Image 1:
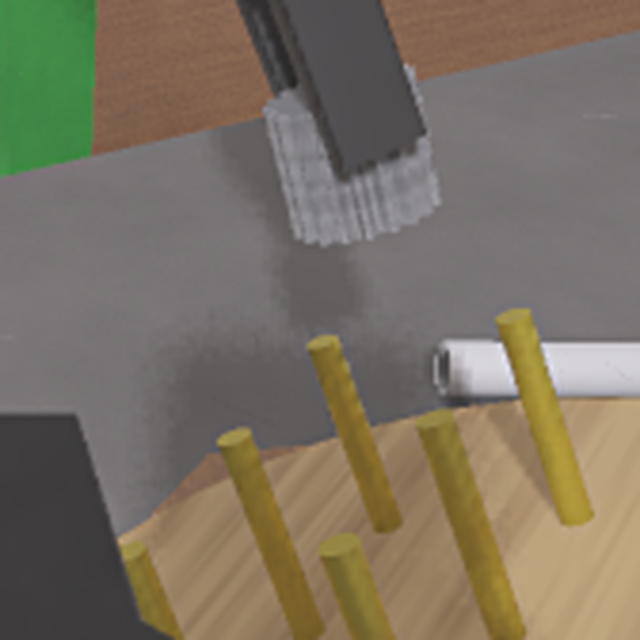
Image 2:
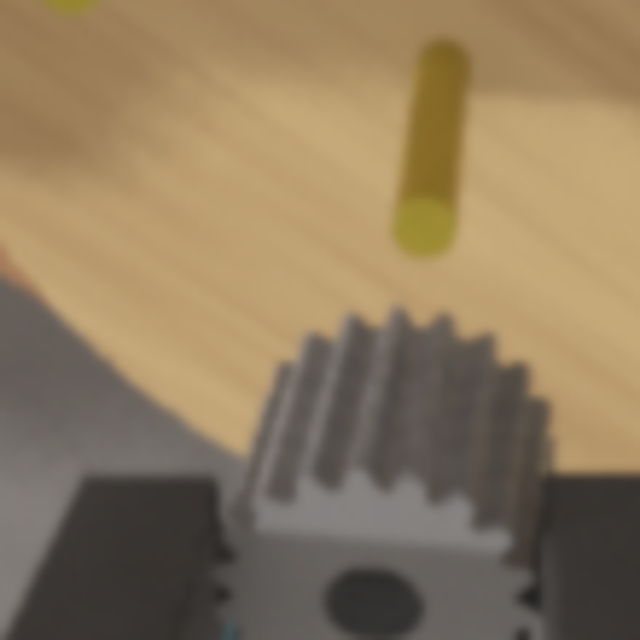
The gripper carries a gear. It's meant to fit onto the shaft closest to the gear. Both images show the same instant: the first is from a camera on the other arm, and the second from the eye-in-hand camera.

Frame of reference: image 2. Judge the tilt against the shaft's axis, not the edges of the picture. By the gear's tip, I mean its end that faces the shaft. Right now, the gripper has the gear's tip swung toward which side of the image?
Right
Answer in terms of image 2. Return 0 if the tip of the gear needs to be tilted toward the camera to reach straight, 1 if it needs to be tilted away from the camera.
1
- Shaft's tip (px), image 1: (434, 418)
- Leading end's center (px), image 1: (366, 215)
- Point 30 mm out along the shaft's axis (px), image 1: (367, 221)
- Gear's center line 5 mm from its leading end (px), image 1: (358, 180)
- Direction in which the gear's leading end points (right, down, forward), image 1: [0.31, 0.88, 0.36]
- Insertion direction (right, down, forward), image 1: [0.39, 0.87, 0.29]
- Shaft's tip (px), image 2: (424, 229)
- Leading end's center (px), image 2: (409, 432)
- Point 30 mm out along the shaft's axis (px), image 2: (401, 423)
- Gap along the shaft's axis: 30.7 mm
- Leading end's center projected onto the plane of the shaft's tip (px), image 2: (431, 232)
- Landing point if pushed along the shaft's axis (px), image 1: (434, 416)
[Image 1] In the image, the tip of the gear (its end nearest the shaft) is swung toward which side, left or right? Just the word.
left
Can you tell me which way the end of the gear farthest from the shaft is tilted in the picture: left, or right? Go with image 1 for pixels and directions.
Right
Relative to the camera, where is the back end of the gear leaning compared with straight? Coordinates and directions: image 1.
Toward the camera
